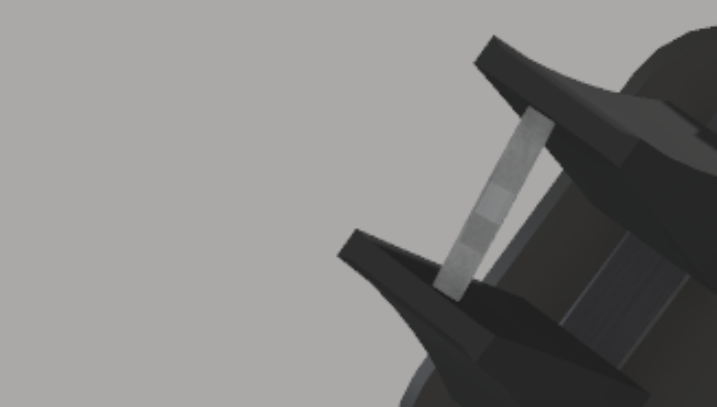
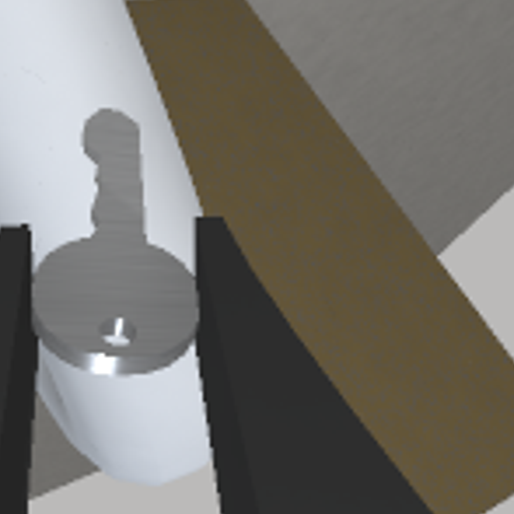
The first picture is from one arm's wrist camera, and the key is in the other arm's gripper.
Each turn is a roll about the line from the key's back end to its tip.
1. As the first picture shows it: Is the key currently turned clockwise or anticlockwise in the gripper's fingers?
anticlockwise
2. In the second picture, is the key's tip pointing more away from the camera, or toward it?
away
